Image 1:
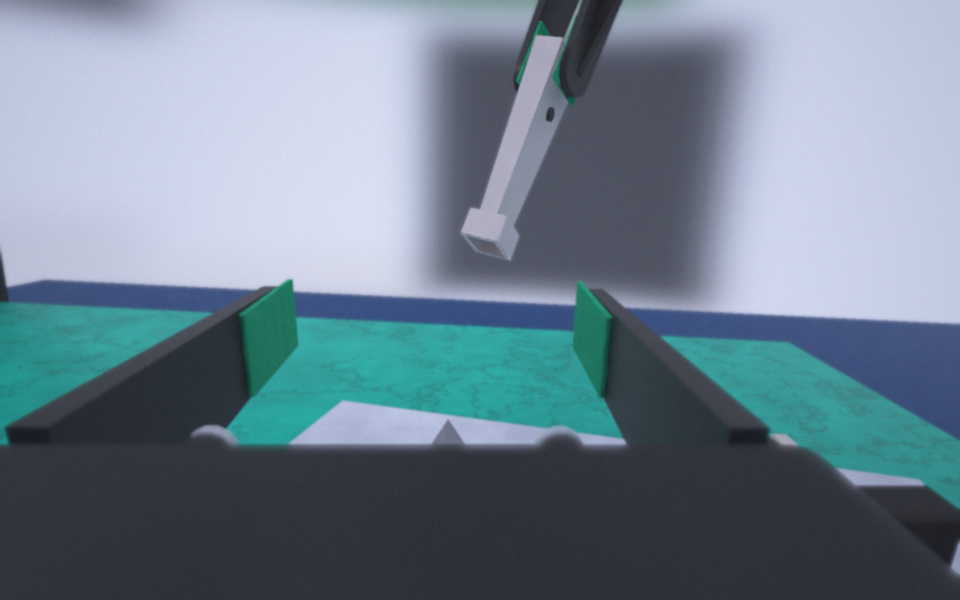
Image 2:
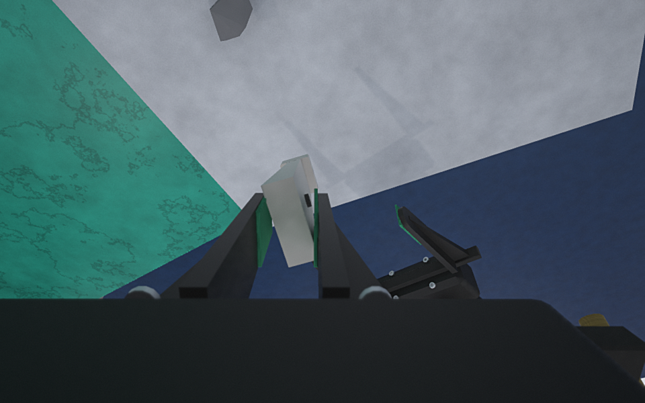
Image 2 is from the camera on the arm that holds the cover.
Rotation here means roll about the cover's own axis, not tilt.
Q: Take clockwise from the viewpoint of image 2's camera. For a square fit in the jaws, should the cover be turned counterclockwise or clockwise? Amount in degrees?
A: 17° clockwise
